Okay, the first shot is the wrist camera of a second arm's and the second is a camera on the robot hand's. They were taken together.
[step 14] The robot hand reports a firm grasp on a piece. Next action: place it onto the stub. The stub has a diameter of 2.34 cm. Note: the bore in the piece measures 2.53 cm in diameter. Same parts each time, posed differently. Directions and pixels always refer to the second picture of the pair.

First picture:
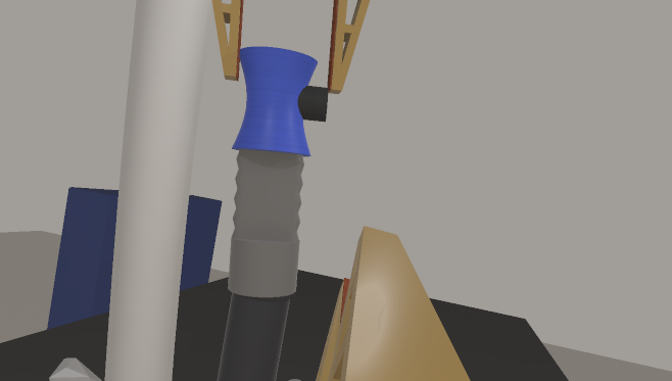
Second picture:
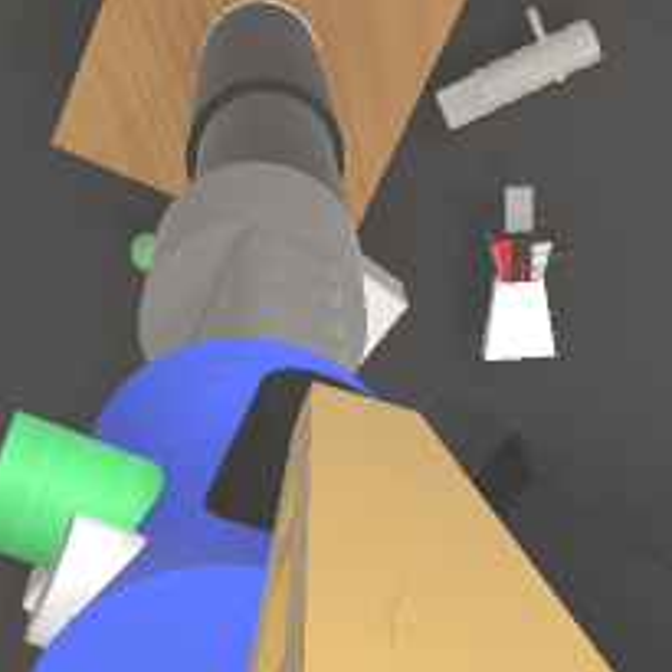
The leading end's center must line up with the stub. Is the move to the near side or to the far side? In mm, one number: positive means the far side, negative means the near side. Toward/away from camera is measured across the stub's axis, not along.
0.8

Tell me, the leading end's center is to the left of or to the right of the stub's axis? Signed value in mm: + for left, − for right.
1.8
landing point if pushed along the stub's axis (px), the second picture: (257, 258)
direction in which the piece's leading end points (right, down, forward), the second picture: [0.01, -0.52, 0.85]

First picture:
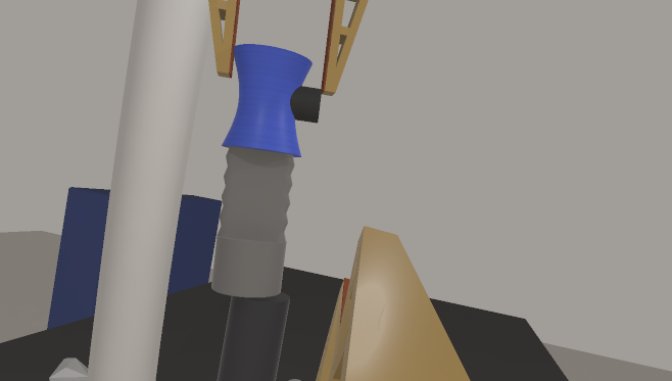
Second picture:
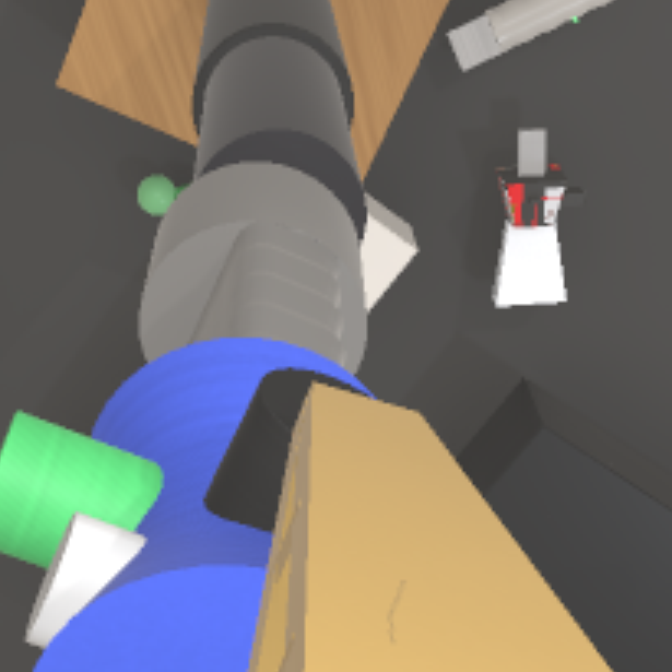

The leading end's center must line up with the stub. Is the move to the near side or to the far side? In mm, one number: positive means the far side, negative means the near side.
-5.7

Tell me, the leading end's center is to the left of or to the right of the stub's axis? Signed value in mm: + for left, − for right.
2.9
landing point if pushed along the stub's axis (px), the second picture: (257, 259)
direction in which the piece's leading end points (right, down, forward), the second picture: [0.01, -0.52, 0.85]
